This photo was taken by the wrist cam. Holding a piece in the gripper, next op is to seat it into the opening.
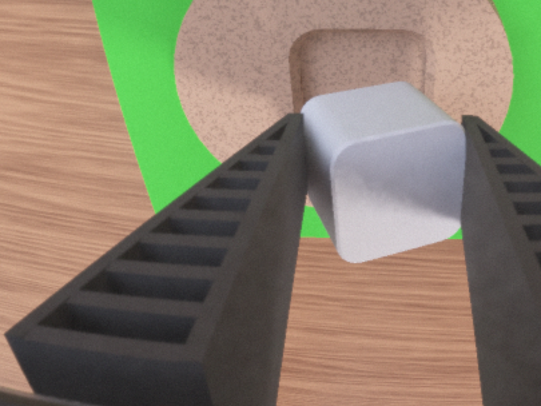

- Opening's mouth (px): [362, 91]
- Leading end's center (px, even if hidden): [362, 144]
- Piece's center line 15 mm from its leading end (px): [389, 178]
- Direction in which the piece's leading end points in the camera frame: [-0.37, -0.36, 0.85]
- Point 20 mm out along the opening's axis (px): [359, 149]
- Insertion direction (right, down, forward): [0.00, -0.60, 0.80]
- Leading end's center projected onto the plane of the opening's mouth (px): [364, 95]
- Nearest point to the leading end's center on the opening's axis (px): [359, 139]
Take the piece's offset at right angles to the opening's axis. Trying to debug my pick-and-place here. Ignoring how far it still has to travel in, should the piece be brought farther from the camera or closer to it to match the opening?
Closer
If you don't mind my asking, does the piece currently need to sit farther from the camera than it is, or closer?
closer
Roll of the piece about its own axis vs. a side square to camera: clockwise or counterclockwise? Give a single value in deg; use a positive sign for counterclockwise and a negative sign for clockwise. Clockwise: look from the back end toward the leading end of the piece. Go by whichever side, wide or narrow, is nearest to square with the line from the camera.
-31
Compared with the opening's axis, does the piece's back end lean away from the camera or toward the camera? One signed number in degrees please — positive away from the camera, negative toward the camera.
-16
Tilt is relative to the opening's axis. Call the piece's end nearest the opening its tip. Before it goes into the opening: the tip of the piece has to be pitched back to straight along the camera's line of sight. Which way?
Toward the lens
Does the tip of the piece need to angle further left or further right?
Further right
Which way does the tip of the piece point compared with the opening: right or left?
Left
